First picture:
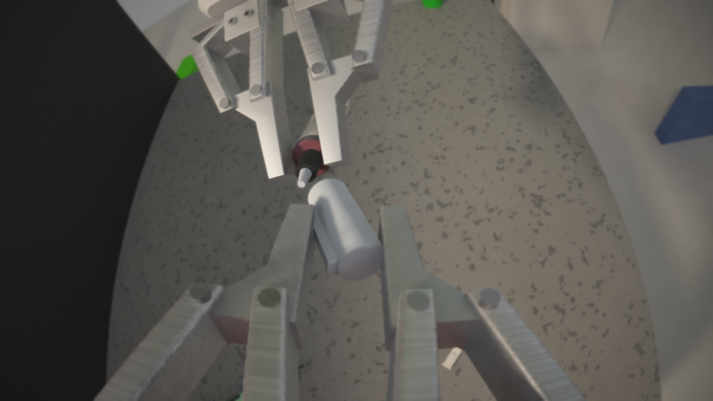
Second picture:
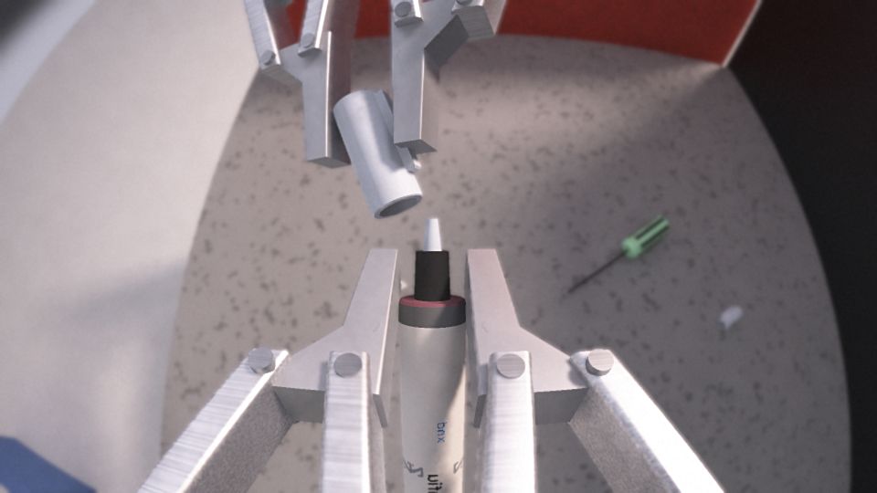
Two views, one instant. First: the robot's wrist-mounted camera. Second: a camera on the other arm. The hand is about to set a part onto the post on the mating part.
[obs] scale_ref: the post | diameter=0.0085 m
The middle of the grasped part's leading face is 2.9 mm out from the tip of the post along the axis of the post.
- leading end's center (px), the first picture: [327, 195]
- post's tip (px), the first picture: [301, 184]
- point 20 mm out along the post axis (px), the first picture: [286, 222]
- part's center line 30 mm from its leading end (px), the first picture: [361, 261]
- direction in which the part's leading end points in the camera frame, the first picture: [-0.36, -0.57, 0.74]
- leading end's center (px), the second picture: [398, 207]
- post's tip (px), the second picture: [432, 218]
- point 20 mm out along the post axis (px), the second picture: [432, 132]
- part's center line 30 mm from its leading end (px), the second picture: [357, 107]
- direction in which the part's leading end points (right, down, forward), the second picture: [0.39, 0.91, -0.13]
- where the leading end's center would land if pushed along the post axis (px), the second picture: [398, 219]
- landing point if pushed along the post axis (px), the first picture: [328, 190]

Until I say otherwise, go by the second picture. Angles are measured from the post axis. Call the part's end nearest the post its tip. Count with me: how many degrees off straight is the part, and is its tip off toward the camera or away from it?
11 degrees, toward the camera.
